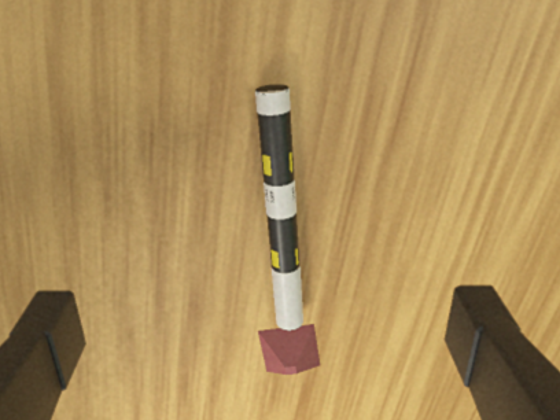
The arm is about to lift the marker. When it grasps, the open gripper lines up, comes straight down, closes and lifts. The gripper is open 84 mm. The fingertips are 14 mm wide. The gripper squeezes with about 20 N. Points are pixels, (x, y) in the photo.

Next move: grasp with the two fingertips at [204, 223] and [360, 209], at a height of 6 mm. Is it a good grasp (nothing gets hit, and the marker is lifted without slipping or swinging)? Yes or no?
Yes
